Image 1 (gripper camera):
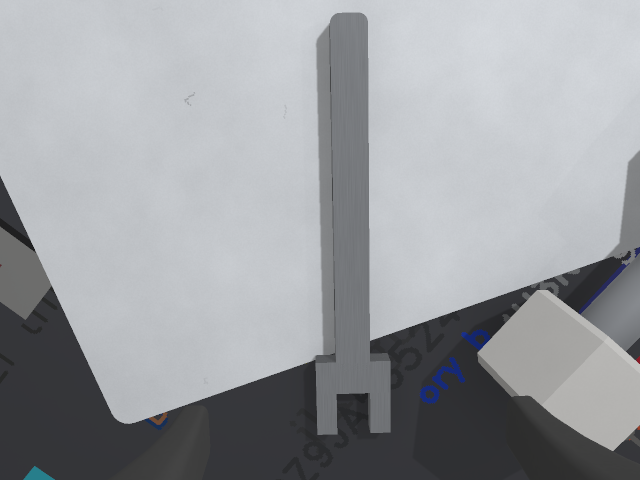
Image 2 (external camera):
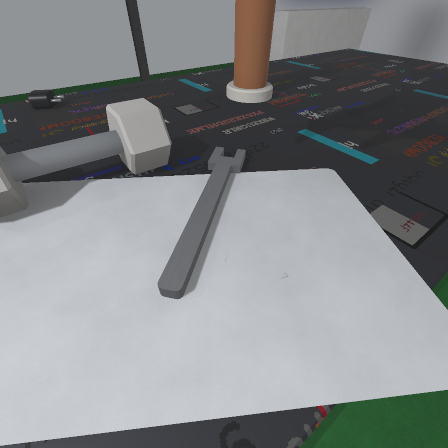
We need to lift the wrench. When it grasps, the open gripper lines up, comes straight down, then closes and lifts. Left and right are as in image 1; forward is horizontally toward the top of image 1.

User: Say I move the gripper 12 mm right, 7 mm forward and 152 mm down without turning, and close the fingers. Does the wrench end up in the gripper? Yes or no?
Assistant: Yes
